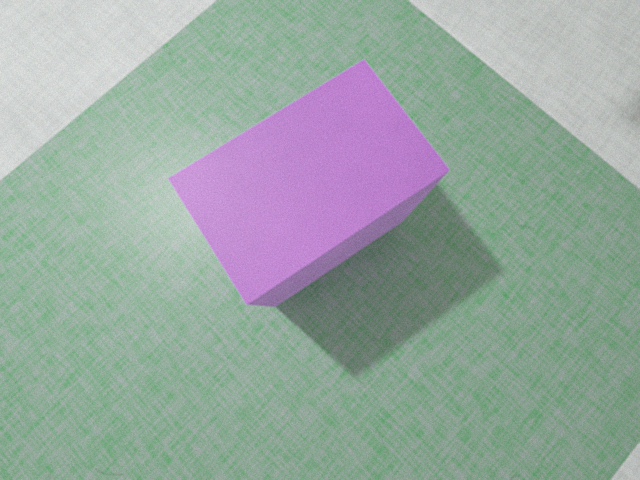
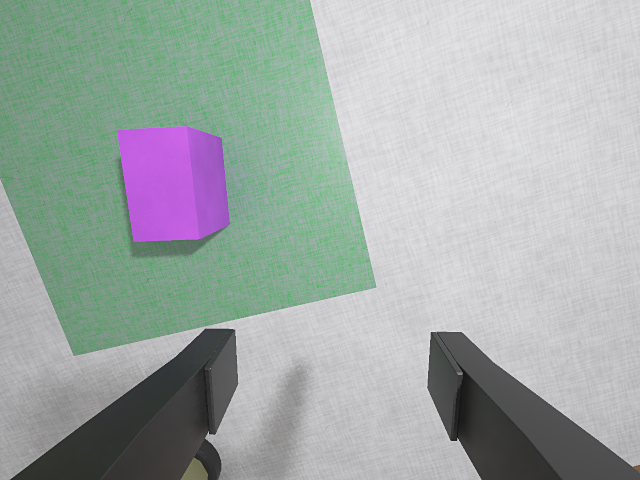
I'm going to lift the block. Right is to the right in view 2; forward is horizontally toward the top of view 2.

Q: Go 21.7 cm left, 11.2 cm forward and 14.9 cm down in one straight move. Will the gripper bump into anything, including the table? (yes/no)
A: no
